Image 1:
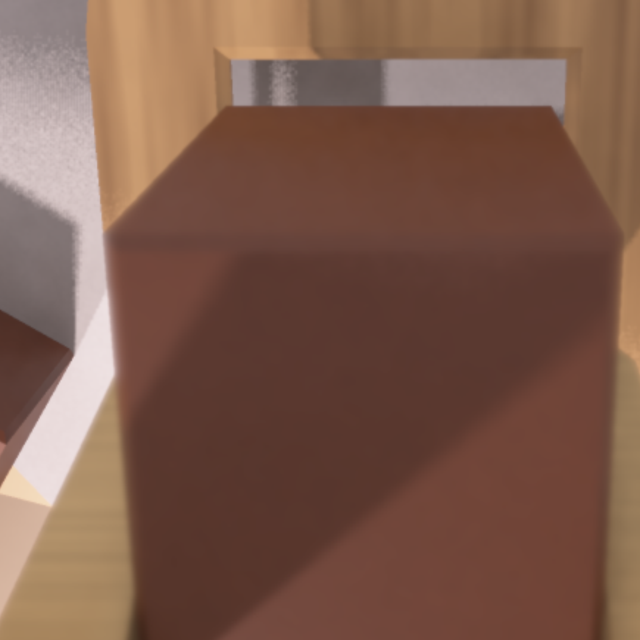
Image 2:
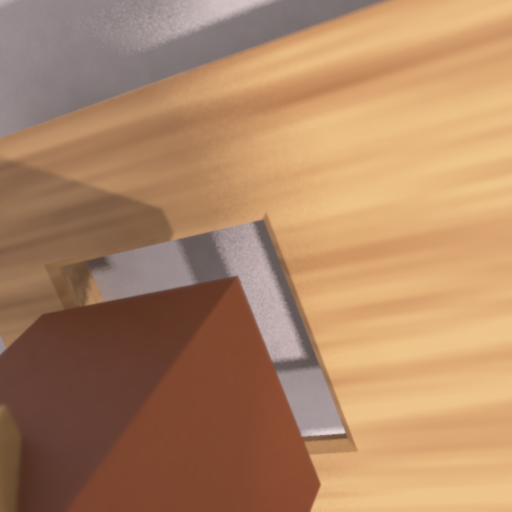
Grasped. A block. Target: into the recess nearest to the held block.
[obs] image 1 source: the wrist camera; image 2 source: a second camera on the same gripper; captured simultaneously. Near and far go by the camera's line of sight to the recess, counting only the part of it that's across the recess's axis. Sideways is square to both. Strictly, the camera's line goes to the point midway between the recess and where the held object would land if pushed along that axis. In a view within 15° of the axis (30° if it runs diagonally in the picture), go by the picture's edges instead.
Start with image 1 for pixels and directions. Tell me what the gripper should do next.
Shift the block 1 mm up in the image. Then slide it straight in.
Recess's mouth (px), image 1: (399, 228)
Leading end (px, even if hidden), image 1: (390, 262)
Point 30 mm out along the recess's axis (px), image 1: (391, 312)
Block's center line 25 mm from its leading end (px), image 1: (381, 341)
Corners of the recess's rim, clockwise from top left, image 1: (227, 60), (568, 60), (557, 382), (243, 382)
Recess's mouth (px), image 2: (193, 353)
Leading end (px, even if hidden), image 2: (178, 391)
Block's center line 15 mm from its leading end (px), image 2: (129, 462)
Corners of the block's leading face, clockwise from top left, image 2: (52, 315), (236, 279), (314, 475), (129, 484)
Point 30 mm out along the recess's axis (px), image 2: (95, 490)
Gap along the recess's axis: 9 mm
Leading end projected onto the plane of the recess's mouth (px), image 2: (202, 356)
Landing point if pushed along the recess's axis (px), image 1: (392, 240)
